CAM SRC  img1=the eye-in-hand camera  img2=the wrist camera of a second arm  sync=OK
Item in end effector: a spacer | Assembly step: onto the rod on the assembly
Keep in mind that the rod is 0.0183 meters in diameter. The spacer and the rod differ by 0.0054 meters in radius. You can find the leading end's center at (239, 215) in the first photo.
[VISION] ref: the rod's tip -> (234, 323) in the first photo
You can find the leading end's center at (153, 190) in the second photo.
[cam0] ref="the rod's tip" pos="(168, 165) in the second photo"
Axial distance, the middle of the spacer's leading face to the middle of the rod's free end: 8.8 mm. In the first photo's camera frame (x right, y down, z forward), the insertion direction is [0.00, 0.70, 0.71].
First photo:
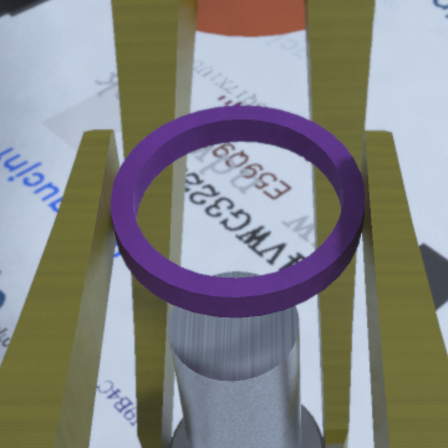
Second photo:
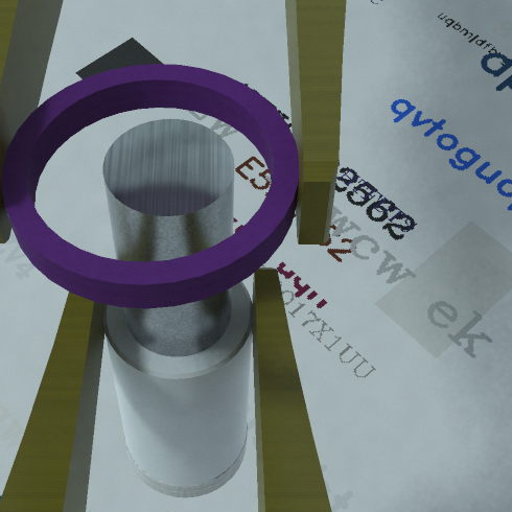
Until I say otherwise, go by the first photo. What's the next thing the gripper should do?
Shift the spacer 12.1 mm towards the camera. Then slide it straight on.
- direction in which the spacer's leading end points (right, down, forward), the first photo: [-0.02, 0.70, 0.71]
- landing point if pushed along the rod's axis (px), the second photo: (157, 234)
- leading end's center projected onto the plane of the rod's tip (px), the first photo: (242, 254)
